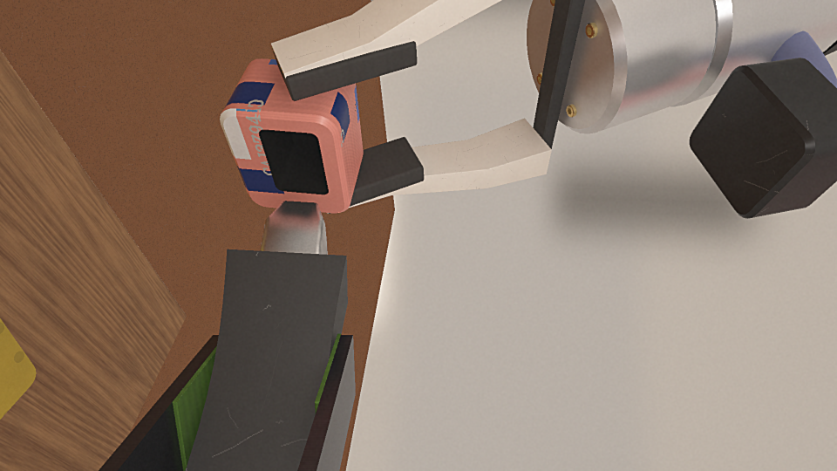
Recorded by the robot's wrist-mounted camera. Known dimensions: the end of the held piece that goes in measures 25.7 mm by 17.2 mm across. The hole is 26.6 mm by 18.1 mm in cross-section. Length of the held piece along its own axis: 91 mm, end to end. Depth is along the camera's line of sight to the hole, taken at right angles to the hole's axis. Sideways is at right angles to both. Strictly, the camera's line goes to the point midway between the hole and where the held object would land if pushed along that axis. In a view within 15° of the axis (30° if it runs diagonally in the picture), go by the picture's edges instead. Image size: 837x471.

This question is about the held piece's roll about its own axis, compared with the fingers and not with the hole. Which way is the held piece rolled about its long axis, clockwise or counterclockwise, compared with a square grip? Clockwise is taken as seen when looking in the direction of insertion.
Clockwise
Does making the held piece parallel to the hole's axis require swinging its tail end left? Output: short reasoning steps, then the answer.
Tip at (302, 216)
50 mm back along its center line: (280, 370)
If it were straight, that would be at (254, 362)
The difference has a component of 28.1 px right
At about 3.85 px/mm, that's 28.1 / 3.85 = 7.3 mm
Its tail end leans asin(7.3 / 50) = 8° that way, so its tip points left
Final answer: Yes
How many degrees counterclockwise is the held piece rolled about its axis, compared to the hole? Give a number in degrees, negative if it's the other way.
-6
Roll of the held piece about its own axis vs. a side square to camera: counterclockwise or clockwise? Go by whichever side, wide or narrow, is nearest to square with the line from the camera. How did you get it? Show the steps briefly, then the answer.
Across its tip, its midline runs from (285, 215) to (319, 217)
Square to the camera, that would run from (285, 213) to (319, 218)
So it's rolled about 9° counterclockwise
Final answer: Counterclockwise
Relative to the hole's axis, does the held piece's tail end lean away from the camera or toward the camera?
Away
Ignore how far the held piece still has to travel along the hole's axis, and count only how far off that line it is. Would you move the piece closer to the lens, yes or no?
Yes
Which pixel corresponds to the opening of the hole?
(295, 164)
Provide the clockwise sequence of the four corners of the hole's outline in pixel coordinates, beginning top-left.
(256, 128), (317, 133), (329, 195), (276, 190)
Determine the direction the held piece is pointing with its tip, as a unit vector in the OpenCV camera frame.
[0.00, -0.85, 0.52]
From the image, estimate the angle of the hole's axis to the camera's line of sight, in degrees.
48 degrees
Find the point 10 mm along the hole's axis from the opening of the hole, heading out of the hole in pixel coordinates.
(286, 187)
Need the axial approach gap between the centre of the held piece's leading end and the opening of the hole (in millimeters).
9.8 mm
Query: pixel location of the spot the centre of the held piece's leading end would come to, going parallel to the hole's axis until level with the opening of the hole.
(310, 193)
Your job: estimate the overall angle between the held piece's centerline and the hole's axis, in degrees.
9 degrees
